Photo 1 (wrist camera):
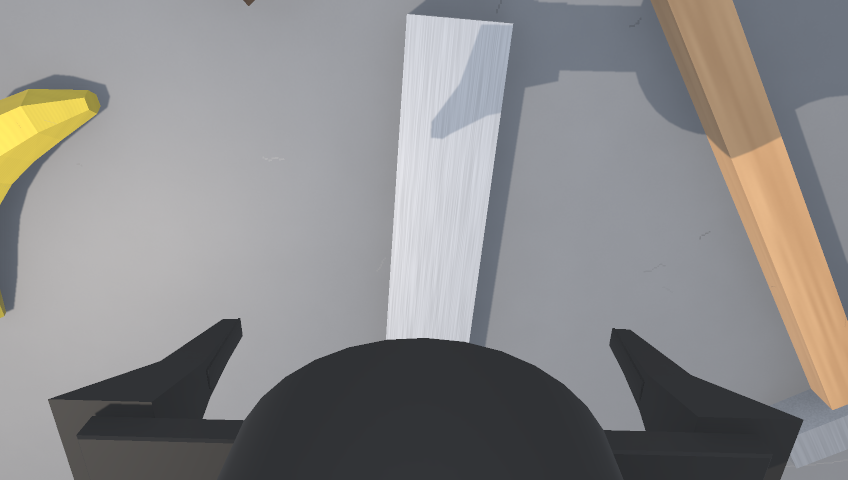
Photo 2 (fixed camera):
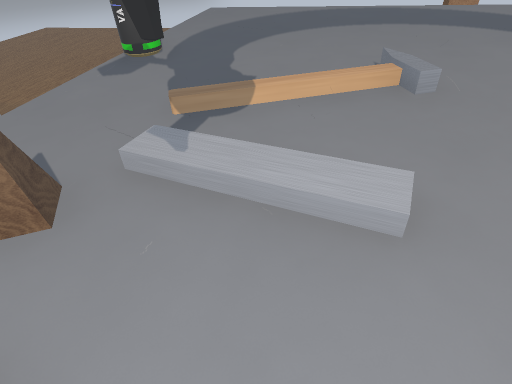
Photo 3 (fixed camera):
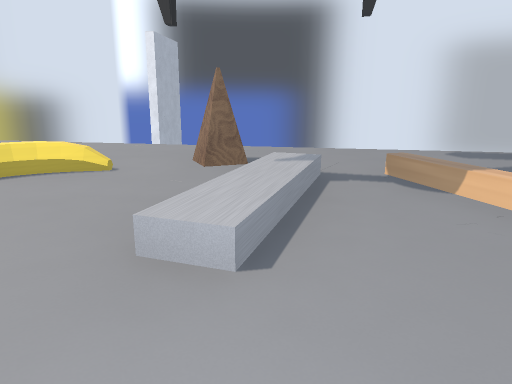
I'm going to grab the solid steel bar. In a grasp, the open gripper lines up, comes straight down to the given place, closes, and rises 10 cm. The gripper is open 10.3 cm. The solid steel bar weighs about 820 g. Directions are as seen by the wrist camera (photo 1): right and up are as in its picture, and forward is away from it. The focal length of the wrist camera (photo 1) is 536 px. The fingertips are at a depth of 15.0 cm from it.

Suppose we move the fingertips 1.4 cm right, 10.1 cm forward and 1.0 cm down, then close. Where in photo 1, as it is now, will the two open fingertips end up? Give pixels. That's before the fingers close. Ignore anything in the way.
[345, 313] and [565, 318]

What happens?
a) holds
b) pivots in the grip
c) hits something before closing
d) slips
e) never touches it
b
